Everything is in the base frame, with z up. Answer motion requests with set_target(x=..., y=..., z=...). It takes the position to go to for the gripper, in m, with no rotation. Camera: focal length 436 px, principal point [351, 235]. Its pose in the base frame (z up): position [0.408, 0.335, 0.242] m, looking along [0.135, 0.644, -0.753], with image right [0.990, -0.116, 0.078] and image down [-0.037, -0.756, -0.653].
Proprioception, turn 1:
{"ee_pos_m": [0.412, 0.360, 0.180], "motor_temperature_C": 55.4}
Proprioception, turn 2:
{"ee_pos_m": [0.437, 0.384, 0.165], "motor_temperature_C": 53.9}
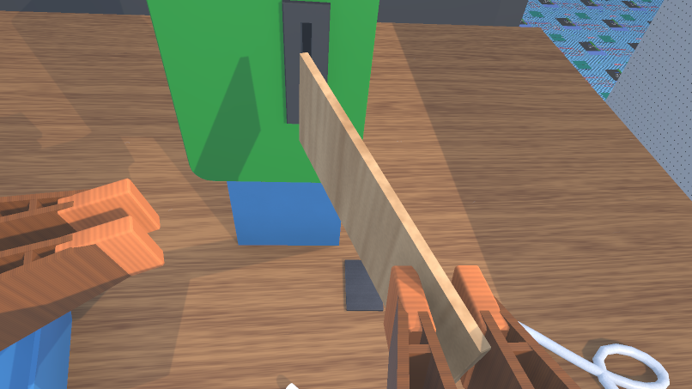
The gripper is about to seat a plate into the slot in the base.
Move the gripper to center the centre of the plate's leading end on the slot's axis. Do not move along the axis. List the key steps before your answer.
Now at [0.437, 0.384, 0.165]
Move by [0.001, 0.000, -0.004]
x: 0.437 + 0.001 = 0.438
y: 0.384 + 0.000 = 0.384
z: 0.165 - 0.004 = 0.161
Answer: set_target(x=0.438, y=0.384, z=0.161)
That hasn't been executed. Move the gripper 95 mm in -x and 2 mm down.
set_target(x=0.342, y=0.384, z=0.163)
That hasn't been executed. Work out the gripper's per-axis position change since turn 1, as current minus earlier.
[0.025, 0.024, -0.015]
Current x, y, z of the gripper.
[0.437, 0.384, 0.165]
